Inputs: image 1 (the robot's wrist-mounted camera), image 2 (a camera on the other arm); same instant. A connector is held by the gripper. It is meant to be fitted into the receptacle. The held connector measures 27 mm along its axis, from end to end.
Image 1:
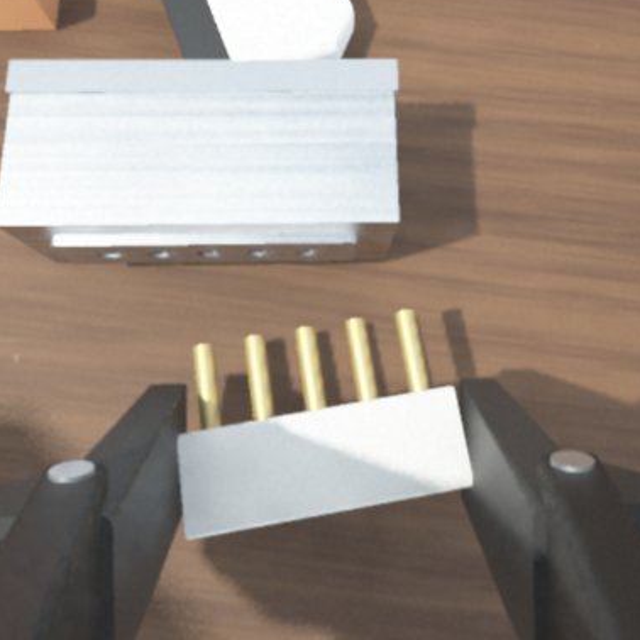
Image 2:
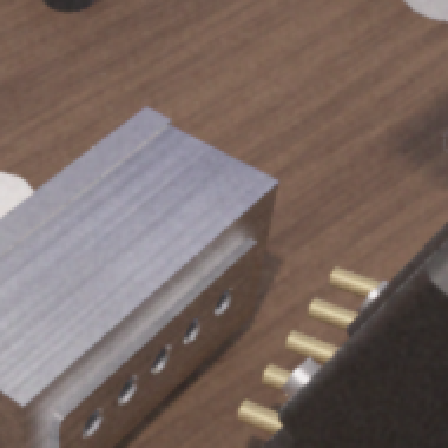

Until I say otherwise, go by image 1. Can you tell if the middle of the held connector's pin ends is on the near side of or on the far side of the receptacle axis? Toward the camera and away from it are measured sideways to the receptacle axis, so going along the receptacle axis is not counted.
near side
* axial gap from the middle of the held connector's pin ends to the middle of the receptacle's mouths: 12.3 mm
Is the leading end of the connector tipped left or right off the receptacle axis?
left
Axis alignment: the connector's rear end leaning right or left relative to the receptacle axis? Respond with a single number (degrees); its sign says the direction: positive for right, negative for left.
8
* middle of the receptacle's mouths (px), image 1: (209, 253)
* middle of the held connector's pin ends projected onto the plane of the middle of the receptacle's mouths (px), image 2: (222, 300)
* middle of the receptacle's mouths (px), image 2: (161, 359)
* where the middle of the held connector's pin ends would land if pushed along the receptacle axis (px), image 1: (304, 252)
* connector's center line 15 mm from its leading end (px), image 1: (319, 428)
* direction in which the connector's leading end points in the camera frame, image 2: [-0.82, -0.35, 0.45]
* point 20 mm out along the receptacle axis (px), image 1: (205, 381)
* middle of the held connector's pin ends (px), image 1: (304, 329)
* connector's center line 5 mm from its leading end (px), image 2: (321, 352)
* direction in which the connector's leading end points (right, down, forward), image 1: [-0.17, -0.91, 0.38]
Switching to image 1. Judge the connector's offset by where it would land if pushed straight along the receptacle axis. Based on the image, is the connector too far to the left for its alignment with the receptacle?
No
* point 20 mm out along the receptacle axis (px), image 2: (275, 430)
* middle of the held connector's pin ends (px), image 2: (290, 340)
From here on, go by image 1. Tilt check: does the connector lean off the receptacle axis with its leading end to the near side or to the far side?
far side
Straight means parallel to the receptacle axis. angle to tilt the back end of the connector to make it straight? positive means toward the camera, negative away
-5°
